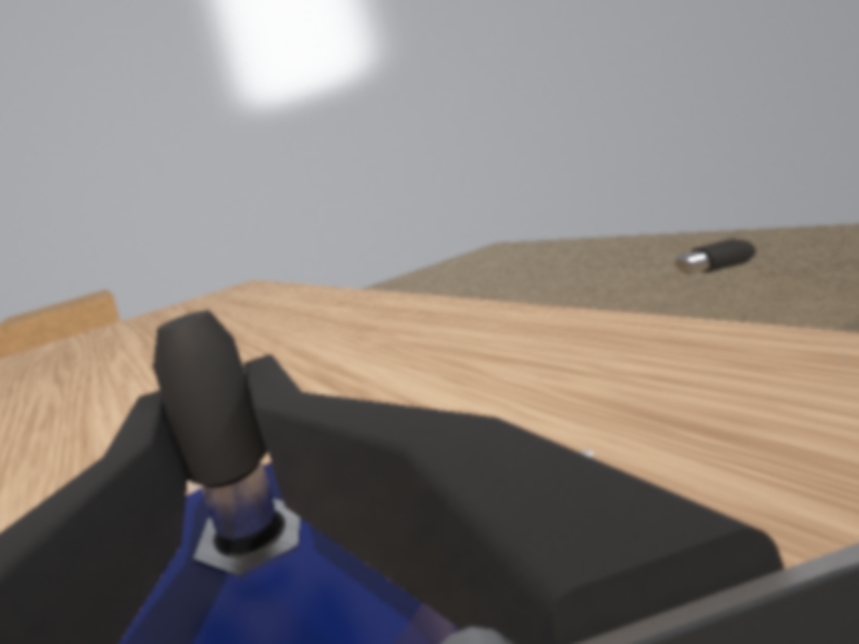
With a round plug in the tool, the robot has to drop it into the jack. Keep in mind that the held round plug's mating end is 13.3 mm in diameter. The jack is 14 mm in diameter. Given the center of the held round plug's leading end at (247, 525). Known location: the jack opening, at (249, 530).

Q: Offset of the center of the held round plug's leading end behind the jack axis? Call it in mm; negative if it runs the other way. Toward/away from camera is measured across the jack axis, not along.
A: -3.6
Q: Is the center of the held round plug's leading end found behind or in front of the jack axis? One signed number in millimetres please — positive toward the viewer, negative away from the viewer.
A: 3.6
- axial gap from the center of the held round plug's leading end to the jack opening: 3.4 mm
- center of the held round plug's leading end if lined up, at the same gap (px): (245, 515)
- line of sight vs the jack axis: 59°
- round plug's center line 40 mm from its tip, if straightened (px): (196, 335)
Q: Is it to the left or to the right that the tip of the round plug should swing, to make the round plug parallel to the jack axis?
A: left
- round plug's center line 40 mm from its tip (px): (189, 337)
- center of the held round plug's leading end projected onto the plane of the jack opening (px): (251, 541)
